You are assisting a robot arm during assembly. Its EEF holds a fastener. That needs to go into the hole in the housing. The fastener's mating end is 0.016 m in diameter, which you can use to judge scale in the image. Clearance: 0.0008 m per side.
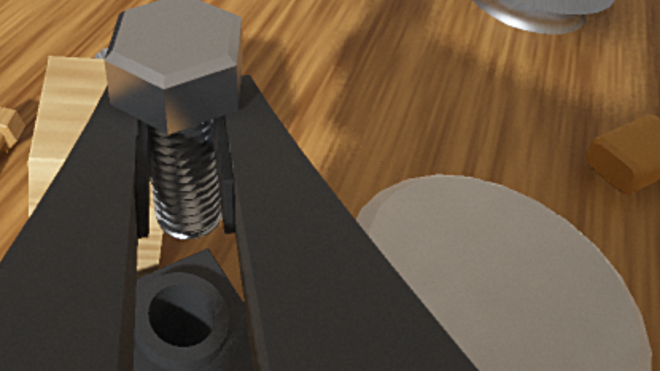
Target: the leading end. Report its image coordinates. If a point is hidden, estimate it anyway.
(189, 212)
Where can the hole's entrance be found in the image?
(181, 314)
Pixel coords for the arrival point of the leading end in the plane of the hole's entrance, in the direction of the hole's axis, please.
(171, 328)
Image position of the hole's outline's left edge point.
(148, 308)
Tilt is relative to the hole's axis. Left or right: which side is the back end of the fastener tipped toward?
Left
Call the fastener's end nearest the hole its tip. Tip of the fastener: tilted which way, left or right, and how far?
8.9° to the right
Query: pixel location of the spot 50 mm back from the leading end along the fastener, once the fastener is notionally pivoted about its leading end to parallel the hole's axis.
(215, 38)
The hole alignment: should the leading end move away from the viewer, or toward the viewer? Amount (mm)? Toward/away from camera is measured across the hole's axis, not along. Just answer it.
Away, 4.3 mm
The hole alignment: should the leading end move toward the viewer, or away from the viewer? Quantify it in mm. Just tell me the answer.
Away, 4.3 mm
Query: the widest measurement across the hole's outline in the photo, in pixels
67 px
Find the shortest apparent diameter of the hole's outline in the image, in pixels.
61 px
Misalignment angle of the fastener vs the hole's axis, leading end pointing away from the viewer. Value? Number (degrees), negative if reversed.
1.8
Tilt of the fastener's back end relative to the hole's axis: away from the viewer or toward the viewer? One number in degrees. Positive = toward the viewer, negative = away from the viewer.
1.8
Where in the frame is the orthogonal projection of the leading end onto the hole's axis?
(200, 199)
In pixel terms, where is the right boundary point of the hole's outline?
(214, 321)
